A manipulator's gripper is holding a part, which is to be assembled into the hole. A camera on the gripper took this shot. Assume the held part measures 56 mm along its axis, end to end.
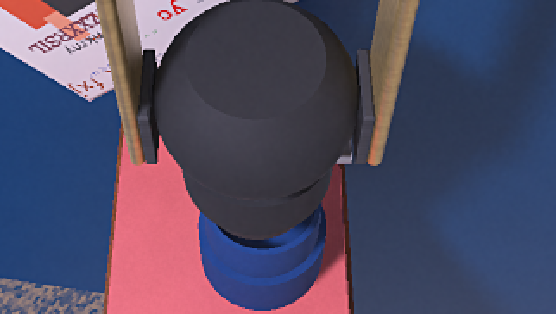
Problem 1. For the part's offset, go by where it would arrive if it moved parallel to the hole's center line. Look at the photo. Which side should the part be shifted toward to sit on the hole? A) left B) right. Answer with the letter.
B
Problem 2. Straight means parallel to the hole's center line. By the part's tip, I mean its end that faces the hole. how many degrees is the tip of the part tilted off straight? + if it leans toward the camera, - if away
-4°
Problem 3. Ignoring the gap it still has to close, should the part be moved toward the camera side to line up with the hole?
No
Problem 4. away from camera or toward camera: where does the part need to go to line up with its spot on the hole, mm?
away from camera, 4 mm
